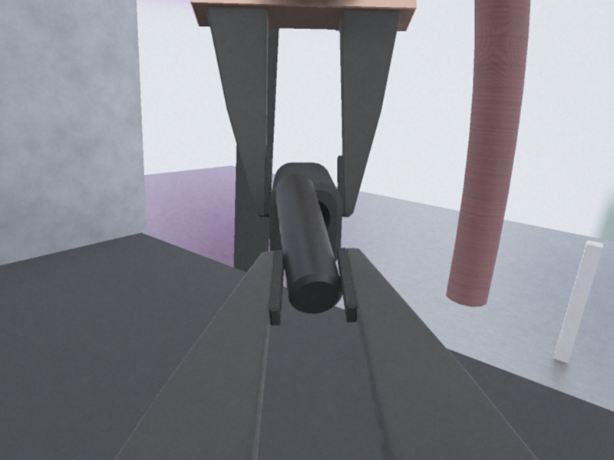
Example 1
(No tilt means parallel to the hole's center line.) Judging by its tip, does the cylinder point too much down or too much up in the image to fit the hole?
up
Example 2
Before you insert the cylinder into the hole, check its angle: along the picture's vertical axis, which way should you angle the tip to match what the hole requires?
Down
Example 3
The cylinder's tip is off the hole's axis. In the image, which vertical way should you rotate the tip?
Down
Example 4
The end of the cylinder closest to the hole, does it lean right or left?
It leans left.
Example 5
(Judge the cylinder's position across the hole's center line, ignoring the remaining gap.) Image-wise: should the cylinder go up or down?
Down
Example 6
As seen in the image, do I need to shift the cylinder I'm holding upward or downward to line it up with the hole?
downward
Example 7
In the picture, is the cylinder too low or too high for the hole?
It's too high in the picture.
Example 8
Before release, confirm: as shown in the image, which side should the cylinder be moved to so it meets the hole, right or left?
Right
